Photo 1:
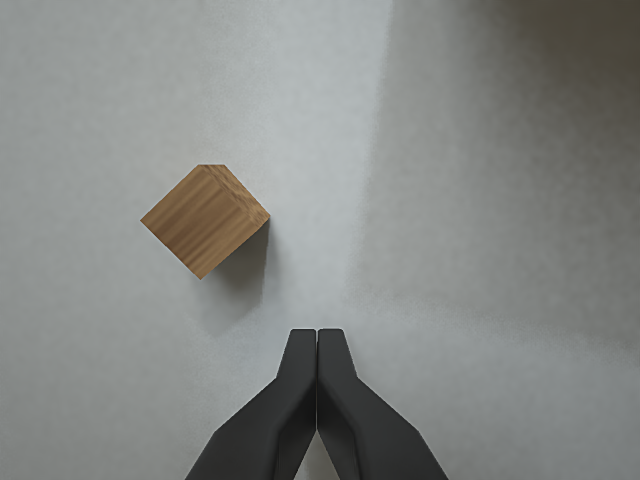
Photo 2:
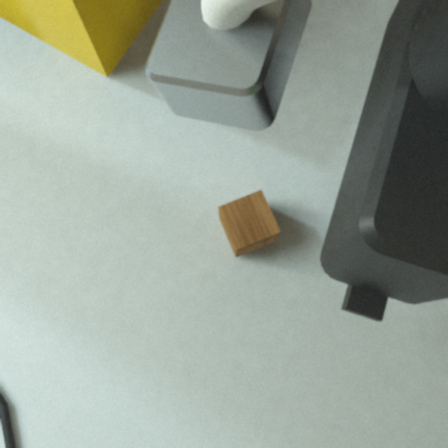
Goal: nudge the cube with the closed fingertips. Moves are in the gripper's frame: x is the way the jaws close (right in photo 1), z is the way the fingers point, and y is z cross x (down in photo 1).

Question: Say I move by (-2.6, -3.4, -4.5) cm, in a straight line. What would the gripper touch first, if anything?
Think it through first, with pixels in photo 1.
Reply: Path of the gripper's tip: (316, 354) to (174, 342)
Height above the table: 0.7 cm to 5.2 cm
Nothing is in the way.
Answer: Nothing

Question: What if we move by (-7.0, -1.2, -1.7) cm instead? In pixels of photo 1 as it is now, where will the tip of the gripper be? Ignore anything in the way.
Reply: (71, 355)
